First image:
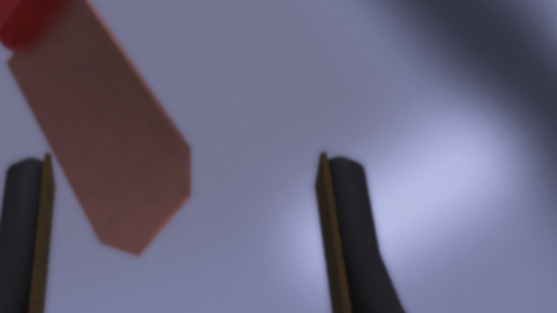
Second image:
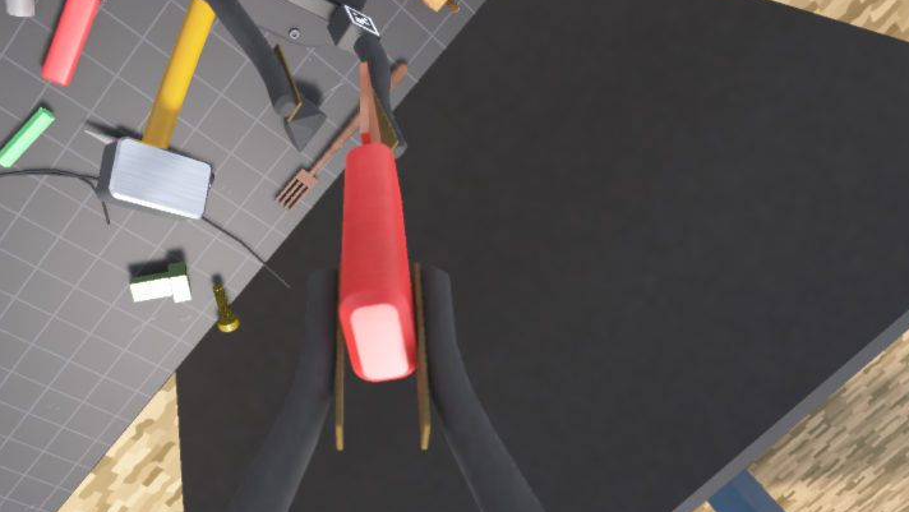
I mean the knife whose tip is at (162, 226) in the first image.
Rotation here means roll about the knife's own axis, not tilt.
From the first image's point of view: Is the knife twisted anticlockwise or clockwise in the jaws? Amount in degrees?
clockwise, 10°

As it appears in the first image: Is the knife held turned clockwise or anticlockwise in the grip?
clockwise

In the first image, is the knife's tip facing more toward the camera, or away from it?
toward

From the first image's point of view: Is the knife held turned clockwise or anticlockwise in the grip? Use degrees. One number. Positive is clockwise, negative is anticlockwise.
10
